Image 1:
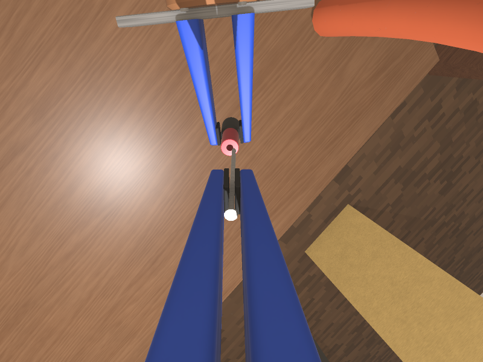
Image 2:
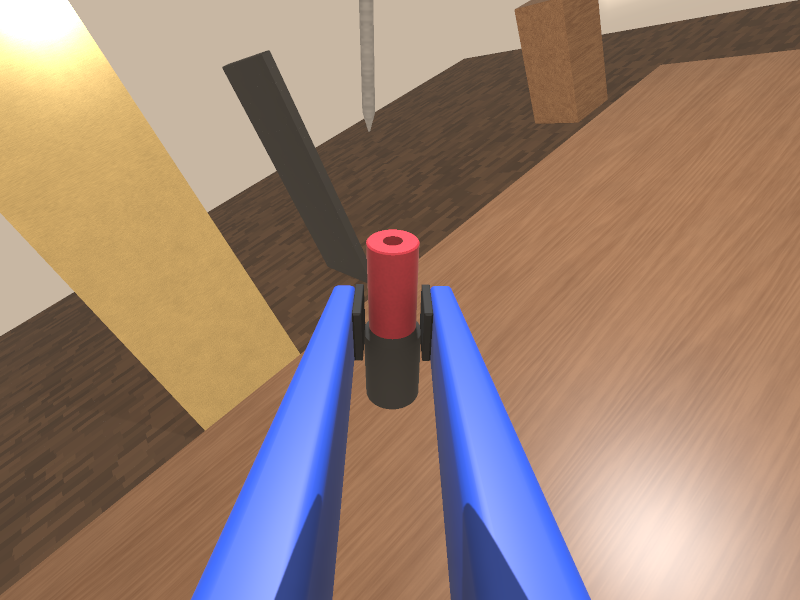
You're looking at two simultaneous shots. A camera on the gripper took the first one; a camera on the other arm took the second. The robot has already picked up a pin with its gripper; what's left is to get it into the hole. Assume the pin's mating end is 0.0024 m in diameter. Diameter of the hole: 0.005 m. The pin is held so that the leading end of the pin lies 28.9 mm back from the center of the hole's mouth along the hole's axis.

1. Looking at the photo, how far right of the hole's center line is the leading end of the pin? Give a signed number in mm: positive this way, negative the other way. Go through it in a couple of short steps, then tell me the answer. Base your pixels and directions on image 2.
Tip at (369, 131), hole at (392, 240)
Gap along the axis ≈ 28.9 mm
Pushed straight in, it lands at (372, 262)
Its miss has a component of 20.5 px left
Scale that way ≈ 4.25 px/mm
Offset = 20.5 / 4.25 = 4.8 mm
So: -4.8
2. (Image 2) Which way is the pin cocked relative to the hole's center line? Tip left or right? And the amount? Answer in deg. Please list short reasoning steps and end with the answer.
Tip at (369, 131)
10 mm back along its center line: (367, 73)
If it were straight, that would be at (367, 73)
The difference has a component of 0.1 px right
At about 5.63 px/mm, that's 0.1 / 5.63 = 0.0 mm
Its rear end leans asin(0.0 / 10) = 0° that way
So: 0 degrees
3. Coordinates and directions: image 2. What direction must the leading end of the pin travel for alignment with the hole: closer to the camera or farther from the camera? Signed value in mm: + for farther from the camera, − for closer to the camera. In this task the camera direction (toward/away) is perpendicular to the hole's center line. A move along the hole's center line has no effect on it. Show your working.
Image 2: tip at (369, 131), hole at (392, 240)
Image 1: tip at (234, 148), hole at (229, 147)
Let g be the gap along the axis, d the offset away from image 2's camera, and s the offset to the right in image 2
s ≈ -4.8 mm
In image 2 it looks 20.6 mm out along the axis: 0.89 g + 0.46 d + 0.01 s = 20.6
In image 1 it looks 0.1 mm out along the axis: 0.37 g + 0.91 d + 0.18 s = 0.1
Solving: g = 28.7 mm, d = -10.6 mm
So: 10.6
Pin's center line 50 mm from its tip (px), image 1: (232, 187)
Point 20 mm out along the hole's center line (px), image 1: (229, 158)
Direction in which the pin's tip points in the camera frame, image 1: [-0.01, -0.46, 0.89]
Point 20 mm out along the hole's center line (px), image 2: (393, 159)
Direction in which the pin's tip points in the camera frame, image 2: [-0.01, 0.81, 0.59]
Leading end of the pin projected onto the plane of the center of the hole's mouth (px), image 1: (234, 132)
